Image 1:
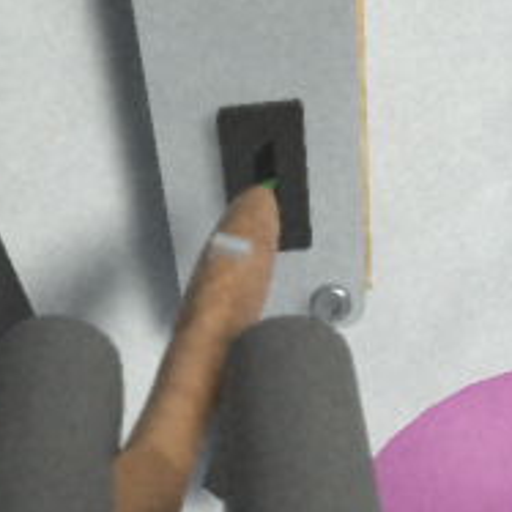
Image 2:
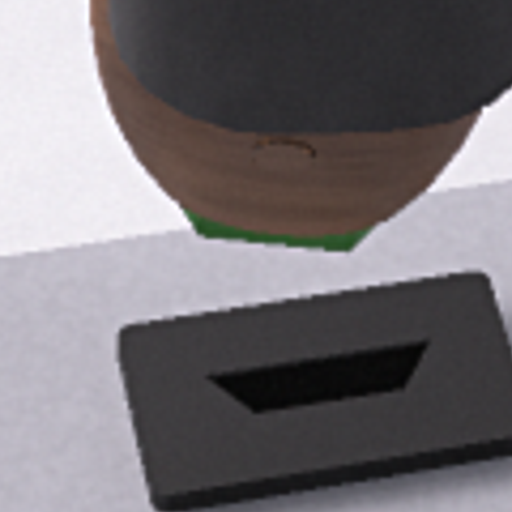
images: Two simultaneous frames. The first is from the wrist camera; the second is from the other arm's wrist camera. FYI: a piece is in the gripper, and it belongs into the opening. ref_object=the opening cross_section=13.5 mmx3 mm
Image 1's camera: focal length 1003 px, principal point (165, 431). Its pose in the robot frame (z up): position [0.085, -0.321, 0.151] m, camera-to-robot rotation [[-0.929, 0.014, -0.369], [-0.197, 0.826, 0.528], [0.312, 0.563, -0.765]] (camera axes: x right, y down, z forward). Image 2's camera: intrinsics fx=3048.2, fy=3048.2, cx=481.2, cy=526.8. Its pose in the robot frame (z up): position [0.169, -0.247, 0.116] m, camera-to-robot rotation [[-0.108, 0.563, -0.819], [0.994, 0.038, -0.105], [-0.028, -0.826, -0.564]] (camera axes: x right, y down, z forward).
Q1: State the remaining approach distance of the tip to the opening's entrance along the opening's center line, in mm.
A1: 15.3 mm
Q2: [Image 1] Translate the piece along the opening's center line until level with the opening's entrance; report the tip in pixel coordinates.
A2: (266, 162)
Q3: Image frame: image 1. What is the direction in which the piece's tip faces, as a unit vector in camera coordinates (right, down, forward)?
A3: [0.26, -0.63, 0.73]
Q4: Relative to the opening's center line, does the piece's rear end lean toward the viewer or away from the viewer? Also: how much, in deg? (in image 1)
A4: 1° away
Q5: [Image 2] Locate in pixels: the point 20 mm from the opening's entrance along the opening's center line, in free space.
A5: (340, 173)
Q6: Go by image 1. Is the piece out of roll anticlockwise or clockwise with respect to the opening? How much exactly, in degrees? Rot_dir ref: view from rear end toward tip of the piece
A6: 17° clockwise
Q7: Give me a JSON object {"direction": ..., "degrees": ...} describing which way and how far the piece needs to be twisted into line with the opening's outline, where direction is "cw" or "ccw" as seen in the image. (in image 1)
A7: {"direction": "ccw", "degrees": 17}
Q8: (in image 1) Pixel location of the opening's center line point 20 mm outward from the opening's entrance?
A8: (258, 252)
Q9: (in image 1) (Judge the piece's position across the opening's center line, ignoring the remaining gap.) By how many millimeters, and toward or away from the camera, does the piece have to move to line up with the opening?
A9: 3.4 mm away from the camera.
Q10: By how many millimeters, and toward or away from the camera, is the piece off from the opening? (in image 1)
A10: 3.4 mm toward the camera.
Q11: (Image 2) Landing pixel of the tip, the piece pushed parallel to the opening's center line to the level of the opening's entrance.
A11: (268, 383)
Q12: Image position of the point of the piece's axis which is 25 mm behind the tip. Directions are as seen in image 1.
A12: (218, 314)
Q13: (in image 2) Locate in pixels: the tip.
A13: (276, 230)
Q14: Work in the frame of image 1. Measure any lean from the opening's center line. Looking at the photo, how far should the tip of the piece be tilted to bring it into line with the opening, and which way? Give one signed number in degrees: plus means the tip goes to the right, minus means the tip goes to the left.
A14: -8°
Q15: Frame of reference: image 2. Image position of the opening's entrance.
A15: (325, 379)
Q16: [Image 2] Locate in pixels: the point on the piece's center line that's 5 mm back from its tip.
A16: (280, 185)
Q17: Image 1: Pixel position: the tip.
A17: (260, 212)
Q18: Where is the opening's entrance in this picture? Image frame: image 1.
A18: (265, 184)
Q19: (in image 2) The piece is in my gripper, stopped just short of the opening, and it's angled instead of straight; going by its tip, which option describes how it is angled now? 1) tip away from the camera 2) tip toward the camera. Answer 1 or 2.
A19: 1
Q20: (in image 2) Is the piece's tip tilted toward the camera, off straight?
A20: No.
